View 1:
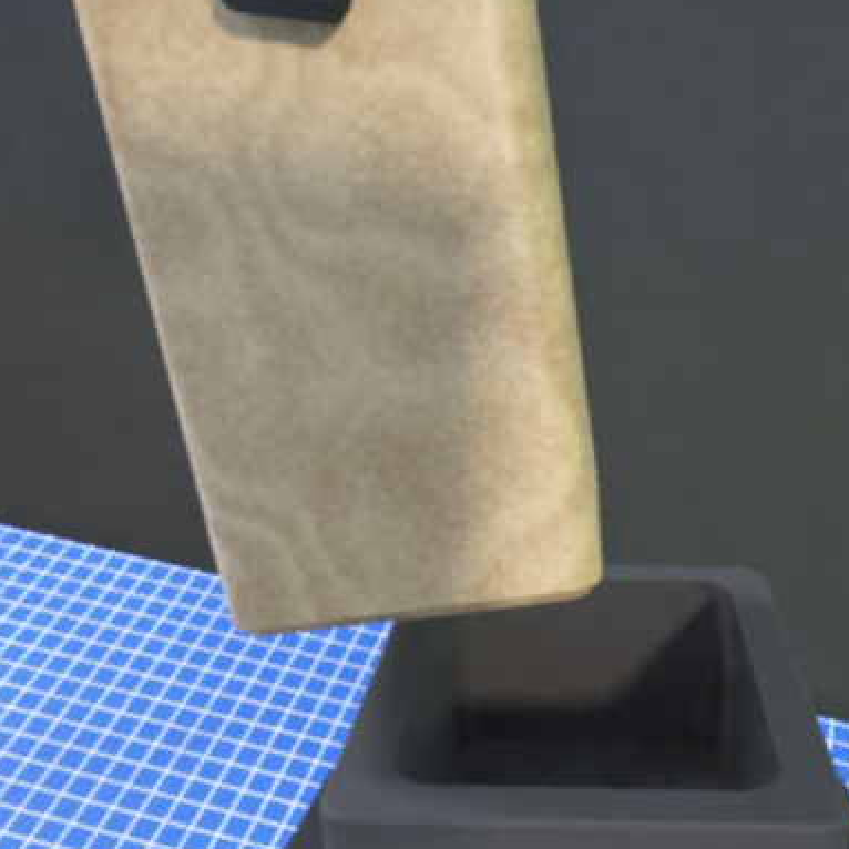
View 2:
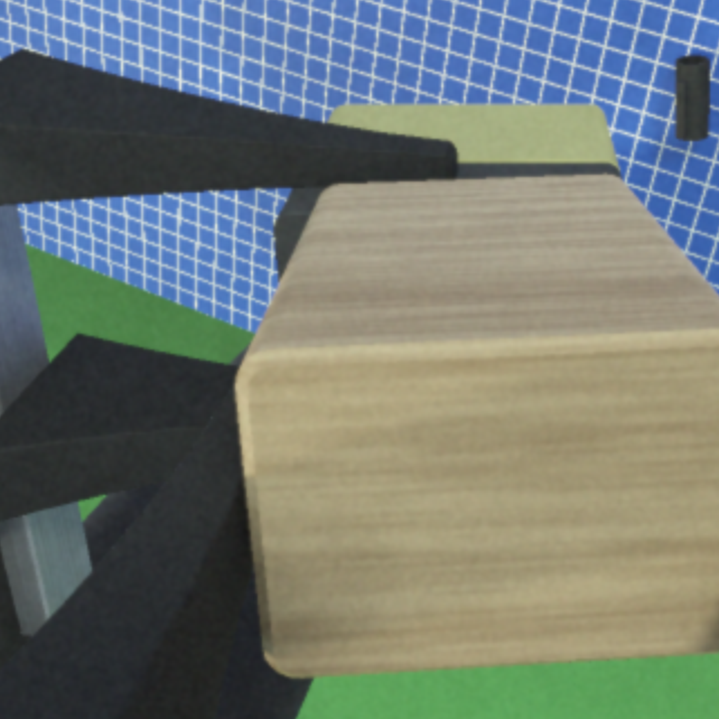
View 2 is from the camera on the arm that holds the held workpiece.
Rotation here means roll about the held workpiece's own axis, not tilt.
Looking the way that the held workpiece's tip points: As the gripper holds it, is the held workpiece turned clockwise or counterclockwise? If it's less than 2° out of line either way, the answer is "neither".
Counterclockwise
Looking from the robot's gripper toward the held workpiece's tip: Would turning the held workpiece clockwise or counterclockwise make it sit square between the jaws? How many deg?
Clockwise, 4°
